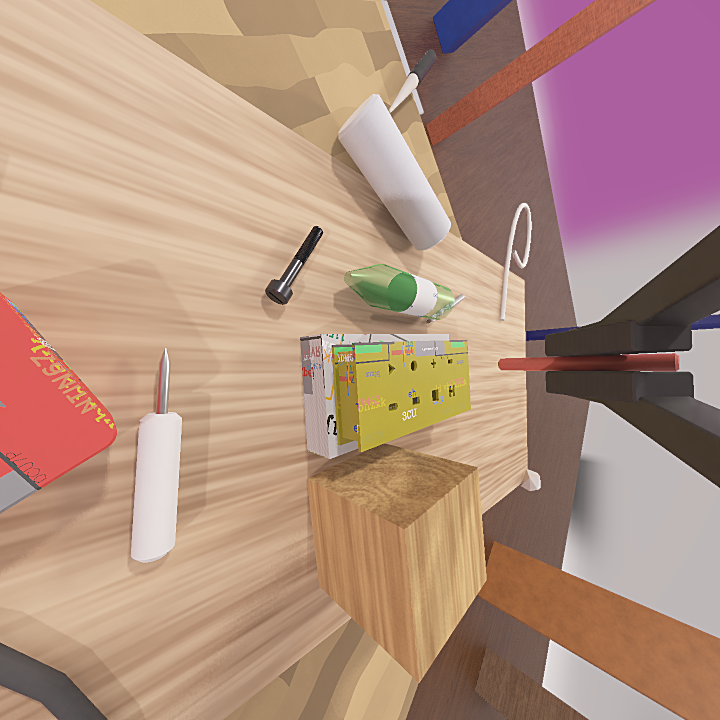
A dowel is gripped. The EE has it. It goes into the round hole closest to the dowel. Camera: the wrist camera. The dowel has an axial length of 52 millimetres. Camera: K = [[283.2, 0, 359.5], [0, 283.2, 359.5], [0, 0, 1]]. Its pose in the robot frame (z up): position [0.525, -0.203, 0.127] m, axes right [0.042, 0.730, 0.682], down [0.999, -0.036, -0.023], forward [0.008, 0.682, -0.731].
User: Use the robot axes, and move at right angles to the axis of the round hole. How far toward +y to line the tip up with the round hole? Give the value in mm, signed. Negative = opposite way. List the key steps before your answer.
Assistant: Move toward the bottom of the picture ≈ 0.3 mm, along [1.00, -0.04, 0.00]
Move further from the camera ≈ -3.7 mm, along [0.04, 1.00, 0.00]
y: 0.3 × -0.04 + -3.7 × 1.0 = -3.7 mm
Answer: -3.7

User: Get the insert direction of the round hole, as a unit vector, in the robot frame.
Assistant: [0.00, 0.00, -1.00]

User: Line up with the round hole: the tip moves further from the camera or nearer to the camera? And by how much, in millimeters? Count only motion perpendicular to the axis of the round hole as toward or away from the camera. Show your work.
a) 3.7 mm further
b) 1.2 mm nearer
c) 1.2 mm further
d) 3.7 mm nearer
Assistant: Tip at [500, 364], round hole at [414, 365]
Gap along the axis ≈ 42.9 mm
Pushed straight in, it lands at [418, 365]
Its miss has a component of 4.1 px further from the camera
Scale that way ≈ 1.1 px/mm
Offset = 4.1 / 1.1 = 3.7 mm
Answer: d

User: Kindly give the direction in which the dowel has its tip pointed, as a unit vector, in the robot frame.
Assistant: [0.01, 0.09, -1.00]

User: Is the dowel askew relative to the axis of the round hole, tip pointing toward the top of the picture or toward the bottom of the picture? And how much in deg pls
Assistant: 0 degrees

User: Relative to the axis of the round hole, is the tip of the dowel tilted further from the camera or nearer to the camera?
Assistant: Further
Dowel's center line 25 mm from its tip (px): [568, 363]
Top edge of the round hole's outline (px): [414, 360]
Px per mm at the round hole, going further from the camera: 1.1
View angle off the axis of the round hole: 54 degrees
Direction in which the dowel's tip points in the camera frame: [-0.62, 0.03, 0.79]
